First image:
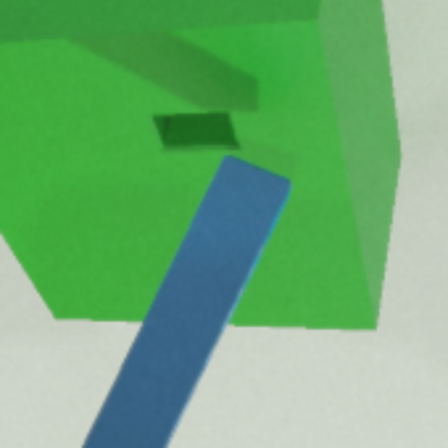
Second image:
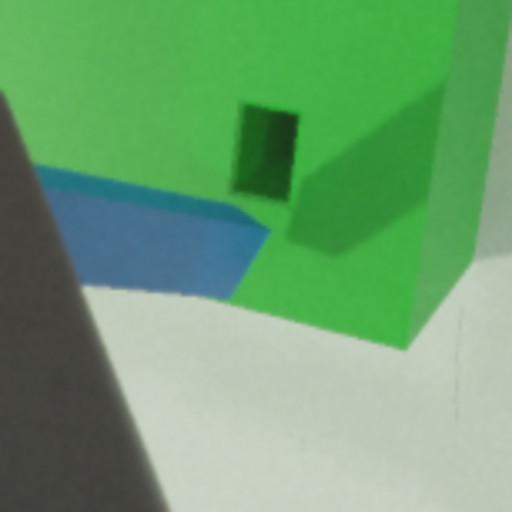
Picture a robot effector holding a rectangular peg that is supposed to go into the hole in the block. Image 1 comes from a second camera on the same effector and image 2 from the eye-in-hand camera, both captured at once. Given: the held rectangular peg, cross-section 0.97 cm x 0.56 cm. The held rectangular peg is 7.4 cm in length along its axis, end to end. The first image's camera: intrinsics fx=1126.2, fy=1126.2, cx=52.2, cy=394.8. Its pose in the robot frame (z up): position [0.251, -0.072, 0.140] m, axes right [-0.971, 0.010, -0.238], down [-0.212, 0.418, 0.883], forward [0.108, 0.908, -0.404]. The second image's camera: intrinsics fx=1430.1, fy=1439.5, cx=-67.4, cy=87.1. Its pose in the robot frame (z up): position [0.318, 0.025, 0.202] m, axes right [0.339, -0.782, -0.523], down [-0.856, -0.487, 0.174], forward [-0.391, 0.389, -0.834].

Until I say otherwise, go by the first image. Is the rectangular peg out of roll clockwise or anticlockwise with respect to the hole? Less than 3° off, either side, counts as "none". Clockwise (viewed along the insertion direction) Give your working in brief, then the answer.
Across its tip, its midline runs from [229, 161] to [287, 185]
Matched to the hole, that would run from [230, 165] to [286, 180]
So it's rolled about 19° clockwise
So: Clockwise
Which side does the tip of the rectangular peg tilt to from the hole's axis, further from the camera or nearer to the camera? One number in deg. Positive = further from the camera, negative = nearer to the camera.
-15
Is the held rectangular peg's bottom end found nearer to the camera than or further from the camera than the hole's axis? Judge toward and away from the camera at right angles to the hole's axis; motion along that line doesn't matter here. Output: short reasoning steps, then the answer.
The first image: tip at [258, 173], hole at [193, 132]
The second image: tip at [234, 252], hole at [265, 154]
Let g be the gap along the axis, d the offset away from the first image's camera, and s the offset to the right in the first image
s ≈ 9.9 mm
In the first image it looks 3.4 mm out along the axis: 0.79 g + 0.62 d - 0.02 s = 3.4
In the second image it looks 7.7 mm across the axis (down is positive): -0.89 d + 0.46 s = 7.7
Solving: g = 7.3 mm, d = -3.5 mm
So: Nearer
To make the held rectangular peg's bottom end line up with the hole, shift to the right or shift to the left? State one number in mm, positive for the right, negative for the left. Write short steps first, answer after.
Tip at [258, 173], hole at [193, 132]
Gap along the axis ≈ 7.4 mm
Pushed straight in, it lands at [267, 130]
Its miss has a component of 71.3 px to the right
Scale that way ≈ 7.22 px/mm
Offset = 71.3 / 7.22 = 9.9 mm
So: -9.9
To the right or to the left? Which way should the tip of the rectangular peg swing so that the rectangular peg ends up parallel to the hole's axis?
Left
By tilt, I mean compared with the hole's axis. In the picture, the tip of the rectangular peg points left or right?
right
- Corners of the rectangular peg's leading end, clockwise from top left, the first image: [230, 155], [288, 179], [286, 191], [229, 167]
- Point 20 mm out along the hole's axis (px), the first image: [165, 250]
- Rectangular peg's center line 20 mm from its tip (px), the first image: [195, 303]
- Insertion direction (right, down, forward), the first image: [0.24, -0.88, 0.40]
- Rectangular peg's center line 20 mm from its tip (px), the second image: [150, 239]
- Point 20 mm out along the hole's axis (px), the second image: [204, 193]
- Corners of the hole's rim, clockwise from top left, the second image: [242, 104], [298, 115], [287, 203], [232, 191]
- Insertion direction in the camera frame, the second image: [0.52, -0.17, 0.83]
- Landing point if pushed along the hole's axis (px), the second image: [255, 236]
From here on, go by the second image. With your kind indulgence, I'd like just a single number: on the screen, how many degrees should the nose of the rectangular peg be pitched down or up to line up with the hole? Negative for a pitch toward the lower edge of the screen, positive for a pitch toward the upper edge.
+18°
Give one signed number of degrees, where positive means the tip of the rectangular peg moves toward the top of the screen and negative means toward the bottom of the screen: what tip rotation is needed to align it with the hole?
18
